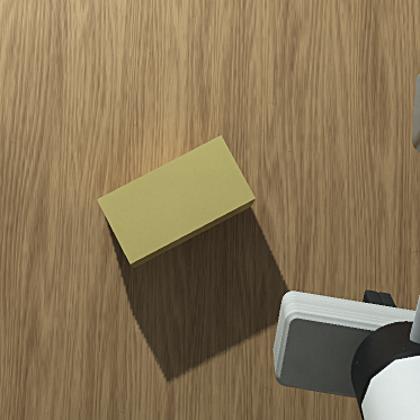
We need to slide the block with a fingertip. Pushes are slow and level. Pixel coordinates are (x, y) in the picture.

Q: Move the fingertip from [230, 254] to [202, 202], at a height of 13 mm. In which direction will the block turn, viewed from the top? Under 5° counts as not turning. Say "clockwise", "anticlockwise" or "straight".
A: anticlockwise
